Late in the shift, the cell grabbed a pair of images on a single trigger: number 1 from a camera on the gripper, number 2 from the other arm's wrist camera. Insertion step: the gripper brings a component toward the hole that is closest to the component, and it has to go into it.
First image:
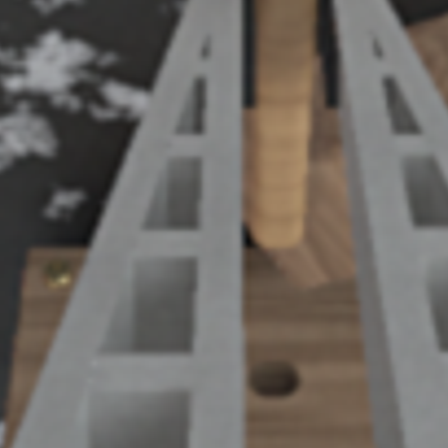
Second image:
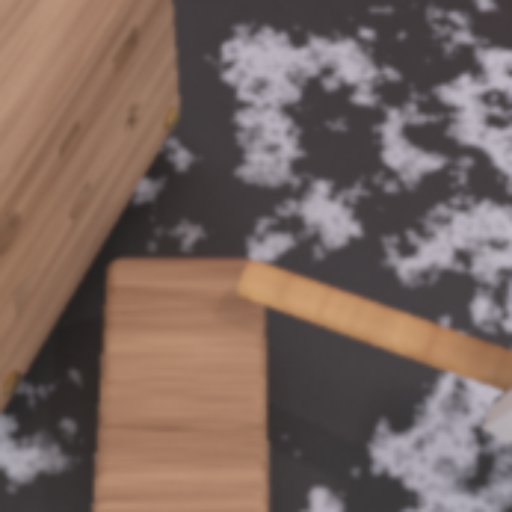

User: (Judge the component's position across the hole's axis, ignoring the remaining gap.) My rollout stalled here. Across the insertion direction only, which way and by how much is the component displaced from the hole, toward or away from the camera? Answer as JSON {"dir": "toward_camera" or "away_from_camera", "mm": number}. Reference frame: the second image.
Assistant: {"dir": "away_from_camera", "mm": 3}
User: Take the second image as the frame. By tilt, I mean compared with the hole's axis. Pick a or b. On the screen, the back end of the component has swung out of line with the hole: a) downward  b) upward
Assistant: b
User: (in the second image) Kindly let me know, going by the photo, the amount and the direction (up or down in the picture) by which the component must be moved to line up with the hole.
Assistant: Up, 1 mm
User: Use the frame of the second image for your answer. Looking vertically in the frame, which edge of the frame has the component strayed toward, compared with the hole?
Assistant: The bottom edge
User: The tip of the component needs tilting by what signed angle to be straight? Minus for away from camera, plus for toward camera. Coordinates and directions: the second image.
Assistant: +4.7°
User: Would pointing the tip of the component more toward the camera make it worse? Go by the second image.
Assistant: No
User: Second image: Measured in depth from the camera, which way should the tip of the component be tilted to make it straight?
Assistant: Toward the camera
